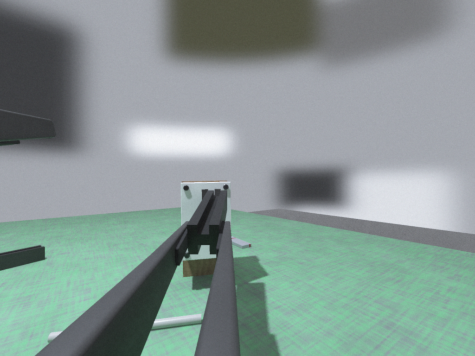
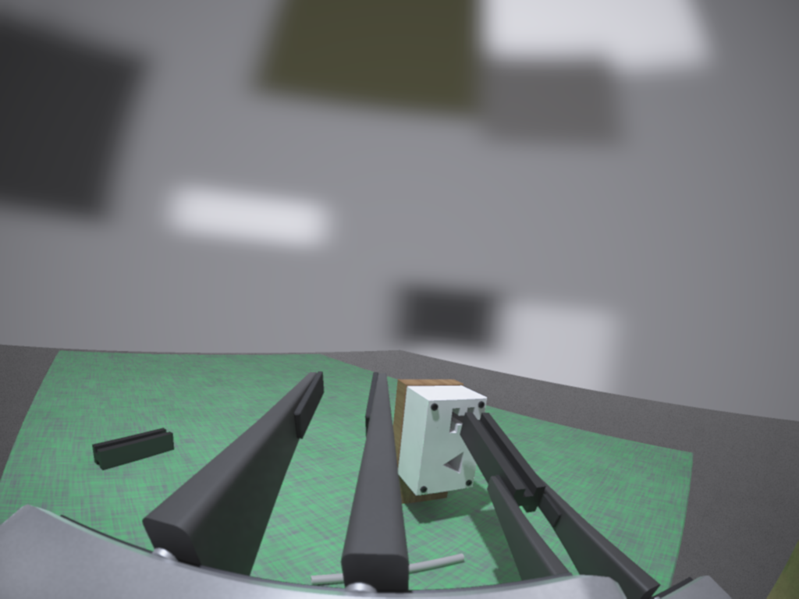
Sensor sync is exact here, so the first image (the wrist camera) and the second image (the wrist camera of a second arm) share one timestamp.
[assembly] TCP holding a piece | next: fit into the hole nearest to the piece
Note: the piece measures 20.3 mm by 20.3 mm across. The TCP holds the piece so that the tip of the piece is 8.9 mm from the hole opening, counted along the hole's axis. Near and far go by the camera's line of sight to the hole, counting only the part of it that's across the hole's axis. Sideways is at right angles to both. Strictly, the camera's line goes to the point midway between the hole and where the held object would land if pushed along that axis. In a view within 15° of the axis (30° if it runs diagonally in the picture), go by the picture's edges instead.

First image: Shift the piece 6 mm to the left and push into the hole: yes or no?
No. Tilt the piece's tail end 11° to the right and 11° toward the top of the picture, pivoting on its tip. Then make that move, and slide it straight in.
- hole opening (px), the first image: (211, 198)
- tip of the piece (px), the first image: (217, 199)
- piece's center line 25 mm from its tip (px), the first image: (215, 206)
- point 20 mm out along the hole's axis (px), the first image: (212, 200)
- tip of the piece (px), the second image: (474, 423)
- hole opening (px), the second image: (462, 420)
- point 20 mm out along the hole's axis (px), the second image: (475, 428)
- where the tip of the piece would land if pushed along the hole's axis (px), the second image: (468, 420)
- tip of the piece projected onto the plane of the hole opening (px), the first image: (216, 198)

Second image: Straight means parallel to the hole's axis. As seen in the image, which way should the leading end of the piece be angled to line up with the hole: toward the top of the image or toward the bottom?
bottom

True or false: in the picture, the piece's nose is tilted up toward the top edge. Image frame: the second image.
True

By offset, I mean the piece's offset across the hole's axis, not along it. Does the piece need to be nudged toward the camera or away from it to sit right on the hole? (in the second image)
Toward it

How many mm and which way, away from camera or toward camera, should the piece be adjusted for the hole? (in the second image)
5 mm toward the camera.
